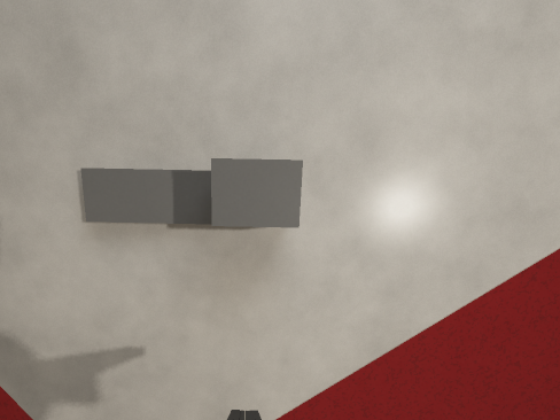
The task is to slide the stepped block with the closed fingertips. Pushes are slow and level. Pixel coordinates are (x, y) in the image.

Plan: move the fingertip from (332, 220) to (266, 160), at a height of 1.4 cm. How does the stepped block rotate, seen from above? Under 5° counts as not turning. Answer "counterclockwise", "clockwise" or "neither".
counterclockwise
